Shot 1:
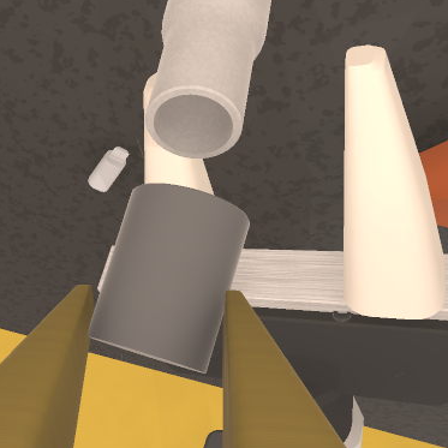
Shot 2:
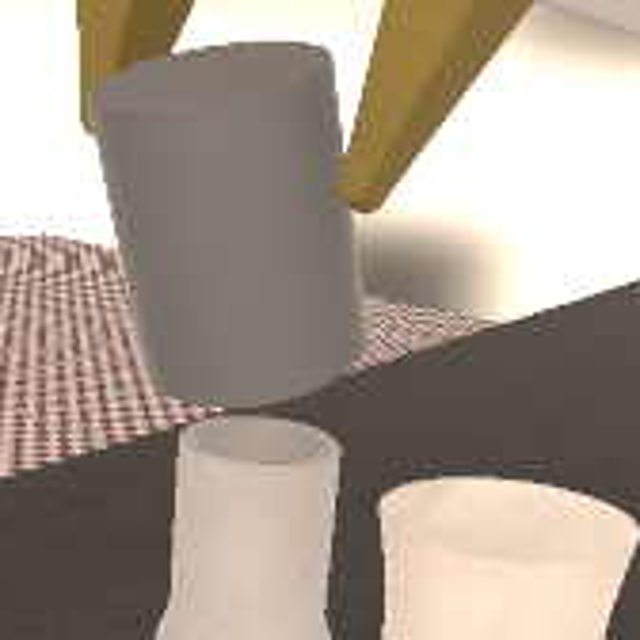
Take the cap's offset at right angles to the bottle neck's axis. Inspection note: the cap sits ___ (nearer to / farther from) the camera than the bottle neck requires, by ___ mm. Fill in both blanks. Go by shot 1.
Farther from, 7.8 mm
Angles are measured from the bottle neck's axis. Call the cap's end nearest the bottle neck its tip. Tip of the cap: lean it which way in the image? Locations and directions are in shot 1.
Left
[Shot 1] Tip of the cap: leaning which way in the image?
Right
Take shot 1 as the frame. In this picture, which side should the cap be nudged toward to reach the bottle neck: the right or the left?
It should be nudged toward the left.
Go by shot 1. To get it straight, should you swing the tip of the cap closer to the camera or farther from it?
farther
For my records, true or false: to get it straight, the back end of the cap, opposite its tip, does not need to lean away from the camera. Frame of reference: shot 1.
True
